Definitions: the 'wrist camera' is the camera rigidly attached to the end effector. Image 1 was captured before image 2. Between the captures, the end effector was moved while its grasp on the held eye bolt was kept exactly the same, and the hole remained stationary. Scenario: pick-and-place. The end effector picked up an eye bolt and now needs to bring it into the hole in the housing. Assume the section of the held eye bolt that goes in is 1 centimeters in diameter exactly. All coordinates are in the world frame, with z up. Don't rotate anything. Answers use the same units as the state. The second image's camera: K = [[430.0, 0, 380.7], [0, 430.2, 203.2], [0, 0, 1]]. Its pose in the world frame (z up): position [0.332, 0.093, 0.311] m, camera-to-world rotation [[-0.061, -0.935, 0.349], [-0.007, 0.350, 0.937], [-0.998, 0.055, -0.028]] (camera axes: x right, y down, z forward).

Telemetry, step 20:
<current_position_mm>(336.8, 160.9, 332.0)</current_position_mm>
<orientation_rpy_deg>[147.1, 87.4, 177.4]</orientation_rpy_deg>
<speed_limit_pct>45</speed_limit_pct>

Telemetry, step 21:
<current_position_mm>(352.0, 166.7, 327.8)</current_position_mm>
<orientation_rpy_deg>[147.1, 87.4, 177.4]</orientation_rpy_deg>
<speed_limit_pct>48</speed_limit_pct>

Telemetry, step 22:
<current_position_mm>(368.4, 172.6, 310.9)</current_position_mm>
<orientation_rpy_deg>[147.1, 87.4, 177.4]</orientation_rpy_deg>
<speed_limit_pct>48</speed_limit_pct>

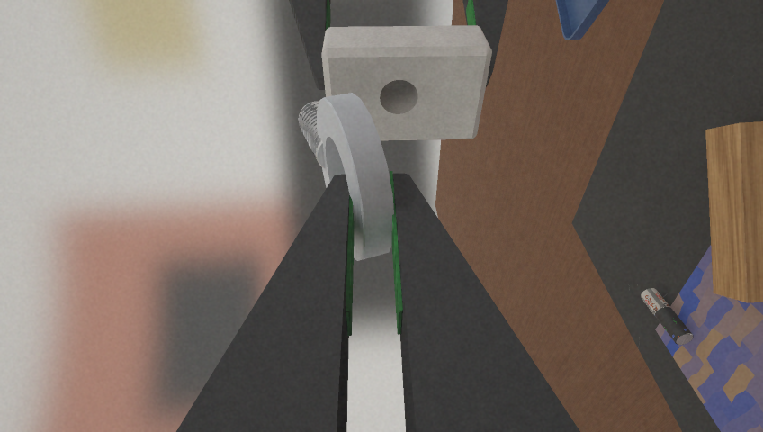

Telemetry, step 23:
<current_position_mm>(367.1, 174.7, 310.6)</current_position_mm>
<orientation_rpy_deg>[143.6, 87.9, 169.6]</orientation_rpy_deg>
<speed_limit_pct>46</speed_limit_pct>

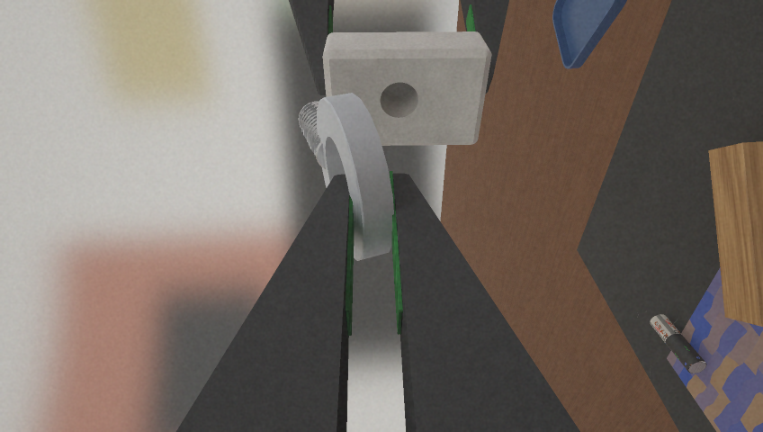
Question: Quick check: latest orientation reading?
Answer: [143.6, 87.9, 169.6]
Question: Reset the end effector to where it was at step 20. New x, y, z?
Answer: (336.8, 160.9, 332.0)
